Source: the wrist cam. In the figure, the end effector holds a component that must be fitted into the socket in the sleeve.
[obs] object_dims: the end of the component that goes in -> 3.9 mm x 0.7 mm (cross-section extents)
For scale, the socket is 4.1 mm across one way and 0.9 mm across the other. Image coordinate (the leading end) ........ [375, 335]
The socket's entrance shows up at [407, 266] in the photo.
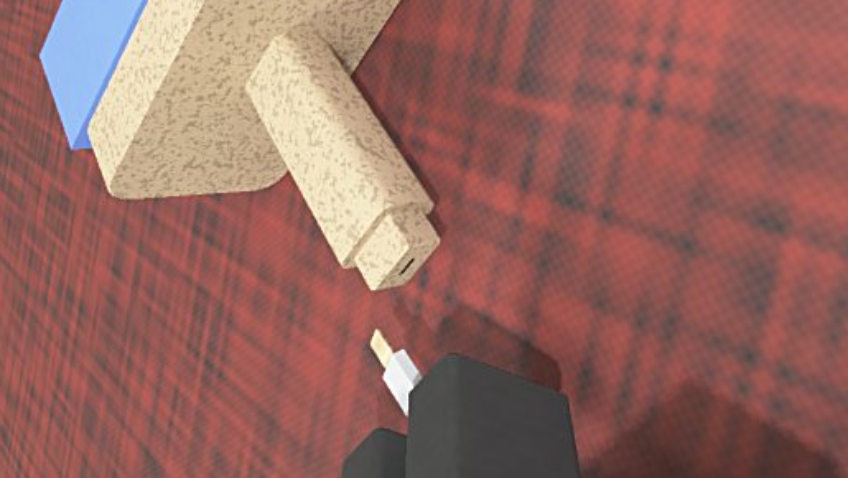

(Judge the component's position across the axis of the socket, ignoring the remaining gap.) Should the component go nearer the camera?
Yes
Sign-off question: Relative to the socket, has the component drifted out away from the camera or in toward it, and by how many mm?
Out away from the camera, 3 mm
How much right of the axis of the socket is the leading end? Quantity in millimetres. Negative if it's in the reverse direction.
-9
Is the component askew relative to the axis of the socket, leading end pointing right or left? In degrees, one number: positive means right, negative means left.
-4
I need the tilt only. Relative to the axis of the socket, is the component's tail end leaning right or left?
right
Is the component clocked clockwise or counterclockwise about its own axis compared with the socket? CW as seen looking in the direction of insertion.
counterclockwise
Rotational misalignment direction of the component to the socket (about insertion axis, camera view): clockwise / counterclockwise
counterclockwise
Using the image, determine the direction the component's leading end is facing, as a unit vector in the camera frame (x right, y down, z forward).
[-0.57, -0.60, 0.56]
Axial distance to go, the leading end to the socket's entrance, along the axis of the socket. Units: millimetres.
5 mm
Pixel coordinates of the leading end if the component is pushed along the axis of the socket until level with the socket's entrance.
[359, 305]
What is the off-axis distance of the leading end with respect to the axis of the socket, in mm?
9 mm
